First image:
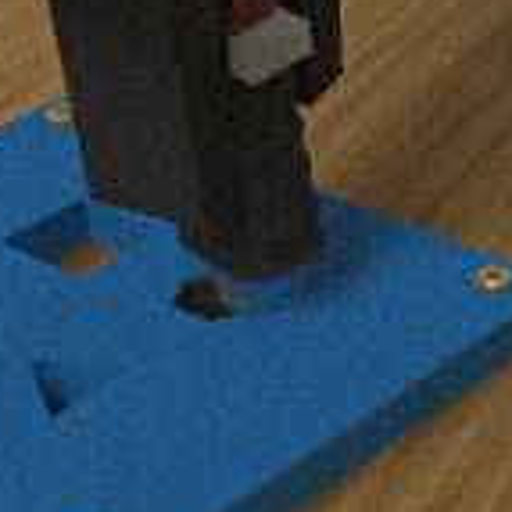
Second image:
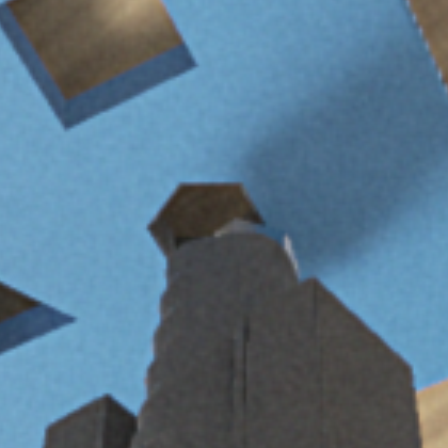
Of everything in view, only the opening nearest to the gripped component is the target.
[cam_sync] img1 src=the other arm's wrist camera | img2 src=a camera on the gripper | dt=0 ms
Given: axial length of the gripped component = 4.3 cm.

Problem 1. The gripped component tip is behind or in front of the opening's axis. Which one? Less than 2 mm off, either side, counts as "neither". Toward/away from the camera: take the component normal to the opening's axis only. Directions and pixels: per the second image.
Behind
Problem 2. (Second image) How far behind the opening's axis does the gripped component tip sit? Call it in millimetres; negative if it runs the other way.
3.3
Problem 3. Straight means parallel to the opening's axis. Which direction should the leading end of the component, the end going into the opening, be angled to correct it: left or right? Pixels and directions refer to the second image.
left
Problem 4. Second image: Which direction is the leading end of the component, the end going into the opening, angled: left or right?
right
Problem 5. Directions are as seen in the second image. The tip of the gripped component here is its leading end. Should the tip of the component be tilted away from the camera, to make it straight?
Yes
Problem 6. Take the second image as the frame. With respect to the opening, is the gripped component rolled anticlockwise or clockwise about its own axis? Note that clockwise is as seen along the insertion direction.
Clockwise
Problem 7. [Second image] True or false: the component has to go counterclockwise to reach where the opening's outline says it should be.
True.
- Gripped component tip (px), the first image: [264, 291]
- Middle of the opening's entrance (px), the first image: [221, 294]
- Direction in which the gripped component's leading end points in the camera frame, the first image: [0.09, 0.83, 0.55]
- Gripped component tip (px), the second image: [248, 258]
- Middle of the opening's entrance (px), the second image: [207, 228]
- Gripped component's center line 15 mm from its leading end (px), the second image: [234, 363]
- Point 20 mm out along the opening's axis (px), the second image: [220, 358]
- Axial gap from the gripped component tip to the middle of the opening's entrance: 0.9 mm
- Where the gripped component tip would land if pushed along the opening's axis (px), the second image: [247, 253]
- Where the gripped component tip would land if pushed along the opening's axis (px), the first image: [264, 298]
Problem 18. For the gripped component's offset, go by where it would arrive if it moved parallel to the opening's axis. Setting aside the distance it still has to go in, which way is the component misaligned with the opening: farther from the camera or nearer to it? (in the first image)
Nearer
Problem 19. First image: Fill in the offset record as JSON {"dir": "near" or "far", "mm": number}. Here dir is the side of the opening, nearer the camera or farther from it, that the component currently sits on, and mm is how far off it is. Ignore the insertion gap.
{"dir": "near", "mm": 1.6}
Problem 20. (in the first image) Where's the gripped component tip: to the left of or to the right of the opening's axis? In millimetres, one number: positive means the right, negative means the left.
4.5
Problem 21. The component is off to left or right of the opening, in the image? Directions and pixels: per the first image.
Right
